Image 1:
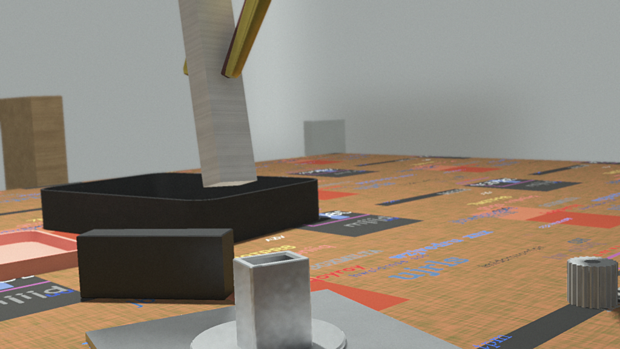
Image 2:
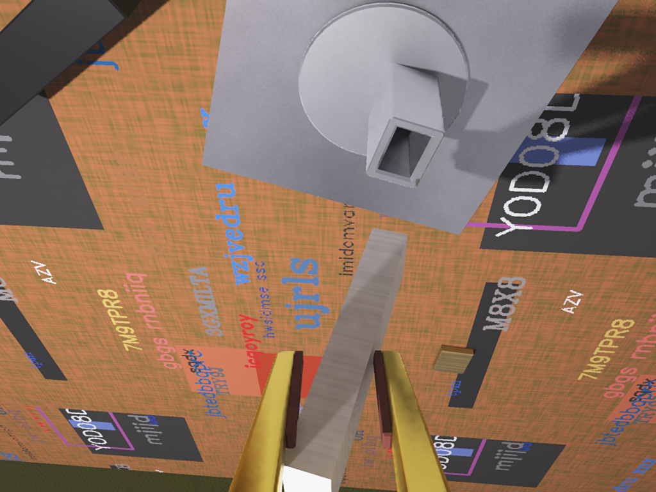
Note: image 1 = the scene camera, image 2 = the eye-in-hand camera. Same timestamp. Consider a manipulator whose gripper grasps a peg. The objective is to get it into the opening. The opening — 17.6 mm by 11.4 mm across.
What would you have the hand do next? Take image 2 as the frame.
Tilt the peg's rear end 12° to the right and 5° away from the viewer, pivoting on its tip. Twist it 18° clockwise, as seen from its rear end. Shift the peg 5.0 mm to the right and 13.8 mm toward the viewer. Then push it straight in.
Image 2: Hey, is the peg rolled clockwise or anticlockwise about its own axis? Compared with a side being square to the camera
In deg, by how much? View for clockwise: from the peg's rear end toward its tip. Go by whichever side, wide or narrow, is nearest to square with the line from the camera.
Anticlockwise, 10°
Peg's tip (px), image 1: (230, 183)
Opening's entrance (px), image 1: (270, 258)
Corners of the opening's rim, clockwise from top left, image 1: (243, 258), (285, 252), (298, 257), (255, 264)
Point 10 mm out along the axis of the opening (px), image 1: (269, 232)
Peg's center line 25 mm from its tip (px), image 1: (221, 116)
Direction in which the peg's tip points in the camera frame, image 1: [0.15, 0.98, -0.10]
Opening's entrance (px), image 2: (403, 155)
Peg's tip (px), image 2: (388, 251)
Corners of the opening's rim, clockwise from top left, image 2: (397, 128), (431, 138), (410, 179), (377, 170)
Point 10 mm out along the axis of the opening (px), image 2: (404, 174)
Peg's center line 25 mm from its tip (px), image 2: (367, 312)
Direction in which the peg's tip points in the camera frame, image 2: [0.30, -0.65, 0.70]
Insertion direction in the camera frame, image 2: [0.08, -0.72, 0.69]
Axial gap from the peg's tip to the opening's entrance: 29.5 mm
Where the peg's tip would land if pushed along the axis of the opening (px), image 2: (388, 188)
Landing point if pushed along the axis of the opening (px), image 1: (234, 263)
